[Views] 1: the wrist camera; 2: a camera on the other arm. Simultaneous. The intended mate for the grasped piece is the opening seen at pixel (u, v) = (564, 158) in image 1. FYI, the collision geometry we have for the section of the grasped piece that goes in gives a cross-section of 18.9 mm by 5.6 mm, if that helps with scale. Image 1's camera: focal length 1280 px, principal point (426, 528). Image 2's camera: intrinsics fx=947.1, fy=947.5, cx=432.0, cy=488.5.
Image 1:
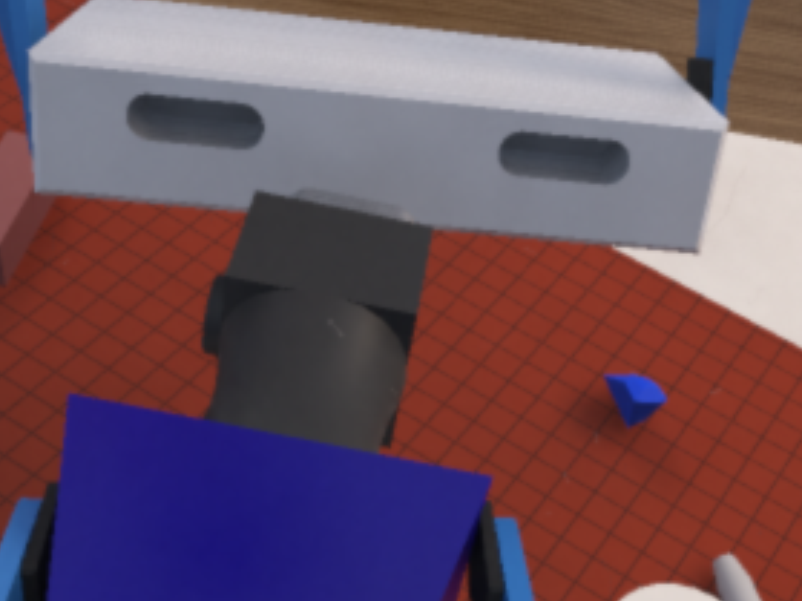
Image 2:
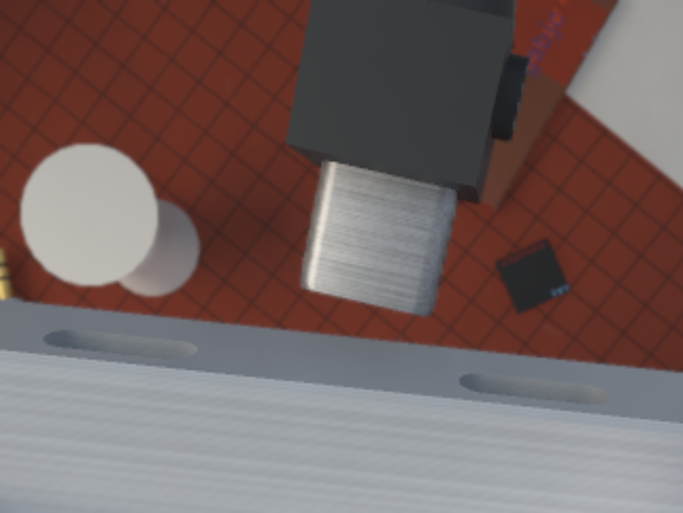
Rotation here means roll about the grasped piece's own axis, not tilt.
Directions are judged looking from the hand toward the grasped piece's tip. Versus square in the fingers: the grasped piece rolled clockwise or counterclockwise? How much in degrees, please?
clockwise, 4.1 deg
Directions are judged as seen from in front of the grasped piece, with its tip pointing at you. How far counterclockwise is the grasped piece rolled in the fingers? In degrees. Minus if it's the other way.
+4.1
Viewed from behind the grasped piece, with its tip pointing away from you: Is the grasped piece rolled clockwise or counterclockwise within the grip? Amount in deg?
clockwise, 4.1 deg
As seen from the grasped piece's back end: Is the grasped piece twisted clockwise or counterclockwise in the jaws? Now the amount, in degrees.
clockwise, 4.1 deg
